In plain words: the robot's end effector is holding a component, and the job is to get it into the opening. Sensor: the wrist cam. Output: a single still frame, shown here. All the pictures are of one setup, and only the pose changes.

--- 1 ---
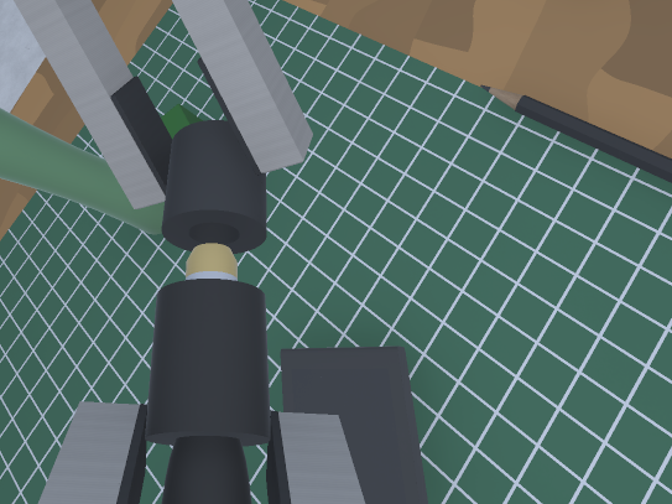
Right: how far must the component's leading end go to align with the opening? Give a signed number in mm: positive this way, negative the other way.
0.3
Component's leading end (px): [212, 250]
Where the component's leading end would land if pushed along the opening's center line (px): [213, 225]

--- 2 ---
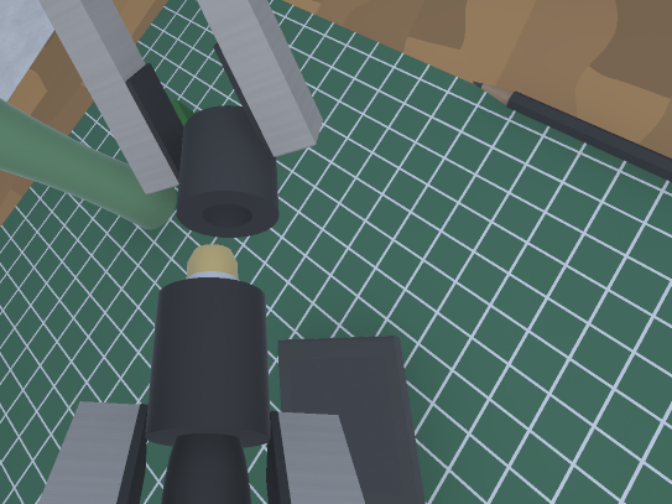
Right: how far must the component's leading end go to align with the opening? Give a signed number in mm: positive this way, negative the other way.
3.1
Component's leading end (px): [212, 252]
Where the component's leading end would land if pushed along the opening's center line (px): [214, 209]
